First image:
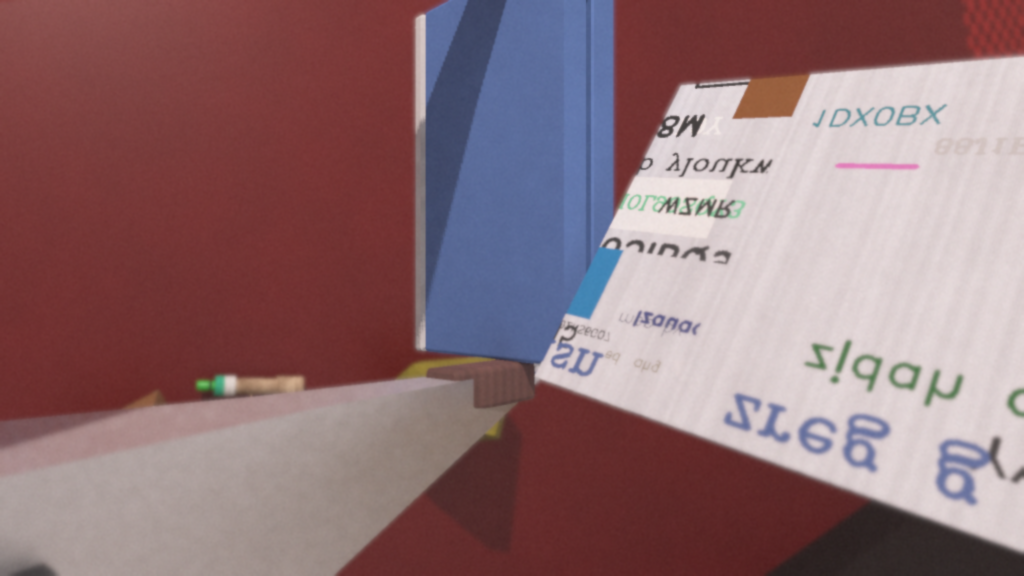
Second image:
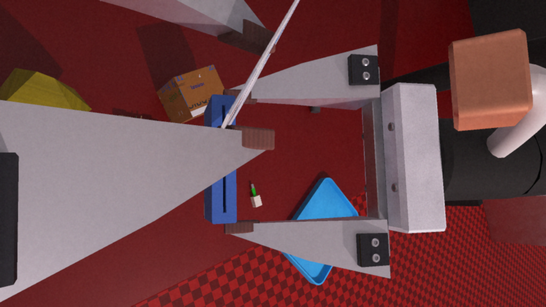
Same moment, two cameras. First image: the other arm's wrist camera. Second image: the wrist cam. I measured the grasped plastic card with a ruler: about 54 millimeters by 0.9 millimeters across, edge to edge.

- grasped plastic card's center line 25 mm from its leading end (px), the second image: (232, 118)
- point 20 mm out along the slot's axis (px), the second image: (231, 153)

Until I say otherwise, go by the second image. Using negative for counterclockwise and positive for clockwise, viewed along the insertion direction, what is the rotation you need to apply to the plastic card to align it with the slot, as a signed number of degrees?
-30°
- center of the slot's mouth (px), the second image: (224, 157)

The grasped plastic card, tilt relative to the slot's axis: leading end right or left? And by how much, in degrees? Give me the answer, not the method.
0°

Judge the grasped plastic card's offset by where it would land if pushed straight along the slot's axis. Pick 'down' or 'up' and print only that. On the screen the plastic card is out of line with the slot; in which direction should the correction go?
down

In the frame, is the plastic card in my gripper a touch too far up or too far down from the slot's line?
up
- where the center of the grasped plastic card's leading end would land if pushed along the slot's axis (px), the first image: (593, 224)
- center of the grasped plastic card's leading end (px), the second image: (223, 136)

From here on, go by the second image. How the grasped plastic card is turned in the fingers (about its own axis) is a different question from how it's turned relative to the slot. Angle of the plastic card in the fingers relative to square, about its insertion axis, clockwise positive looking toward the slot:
+30°

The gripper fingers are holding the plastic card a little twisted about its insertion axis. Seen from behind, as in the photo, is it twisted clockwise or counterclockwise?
Clockwise
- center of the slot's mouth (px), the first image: (589, 158)
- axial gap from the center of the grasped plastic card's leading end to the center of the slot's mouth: 3.9 mm
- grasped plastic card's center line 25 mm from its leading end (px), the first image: (768, 237)

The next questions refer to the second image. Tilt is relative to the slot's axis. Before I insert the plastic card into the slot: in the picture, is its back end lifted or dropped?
Lifted
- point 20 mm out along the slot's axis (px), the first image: (704, 136)
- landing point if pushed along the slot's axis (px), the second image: (222, 137)
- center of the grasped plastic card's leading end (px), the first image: (613, 222)
